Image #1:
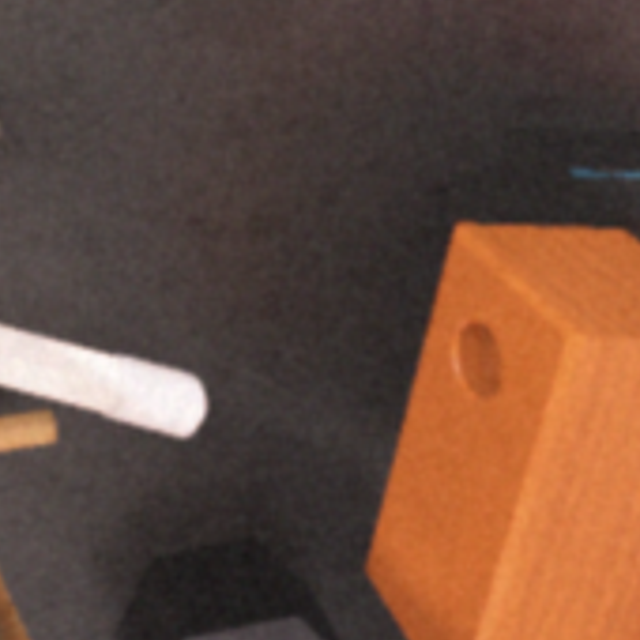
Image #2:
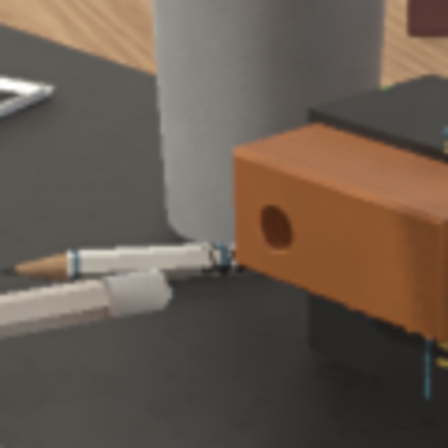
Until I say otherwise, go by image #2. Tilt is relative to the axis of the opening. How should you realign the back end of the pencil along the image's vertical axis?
Tilt it down

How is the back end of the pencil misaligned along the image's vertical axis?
Tilted up

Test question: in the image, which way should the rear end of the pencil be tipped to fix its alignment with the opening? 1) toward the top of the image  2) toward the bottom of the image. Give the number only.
2

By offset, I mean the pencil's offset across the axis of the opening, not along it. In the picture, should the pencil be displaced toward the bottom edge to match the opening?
No

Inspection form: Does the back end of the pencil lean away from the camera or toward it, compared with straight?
The back end leans 14.2° away from the camera.

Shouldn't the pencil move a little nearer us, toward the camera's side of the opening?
No
